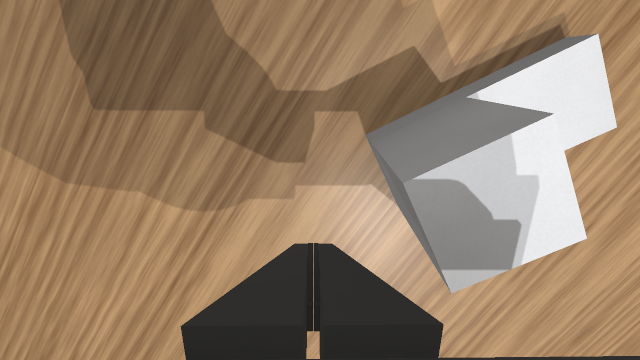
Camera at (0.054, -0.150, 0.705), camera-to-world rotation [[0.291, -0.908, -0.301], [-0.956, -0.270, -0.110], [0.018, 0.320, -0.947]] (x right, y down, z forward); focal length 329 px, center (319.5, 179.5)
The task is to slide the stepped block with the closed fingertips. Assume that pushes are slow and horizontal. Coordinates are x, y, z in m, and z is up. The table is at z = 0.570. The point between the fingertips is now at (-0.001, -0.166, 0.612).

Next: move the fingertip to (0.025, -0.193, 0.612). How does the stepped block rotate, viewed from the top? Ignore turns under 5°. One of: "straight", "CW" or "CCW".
straight

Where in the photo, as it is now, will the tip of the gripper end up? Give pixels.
(421, 205)

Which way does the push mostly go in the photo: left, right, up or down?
right

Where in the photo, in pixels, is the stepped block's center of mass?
(471, 157)

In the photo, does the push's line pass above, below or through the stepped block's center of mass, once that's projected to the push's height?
Through it

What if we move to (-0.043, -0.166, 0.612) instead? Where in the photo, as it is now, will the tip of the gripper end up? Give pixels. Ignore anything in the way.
(279, 353)

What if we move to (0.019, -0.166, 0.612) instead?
(331, 199)

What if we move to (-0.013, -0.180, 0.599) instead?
(340, 272)

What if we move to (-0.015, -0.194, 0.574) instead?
(363, 250)

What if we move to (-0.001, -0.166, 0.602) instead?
(313, 239)
